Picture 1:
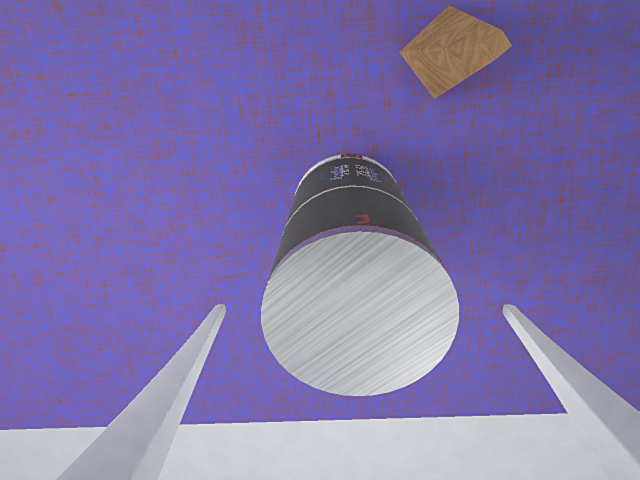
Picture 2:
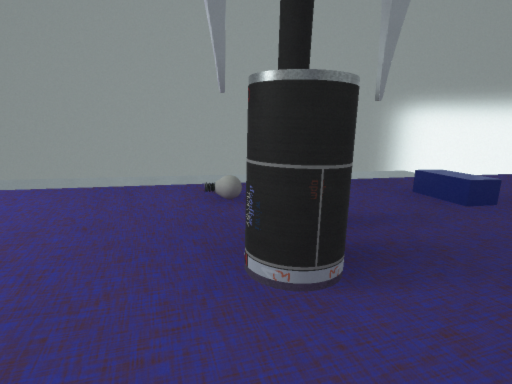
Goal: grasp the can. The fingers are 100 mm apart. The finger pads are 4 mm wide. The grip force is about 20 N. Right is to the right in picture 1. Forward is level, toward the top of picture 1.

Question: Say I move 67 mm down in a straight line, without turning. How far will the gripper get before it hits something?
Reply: All the way
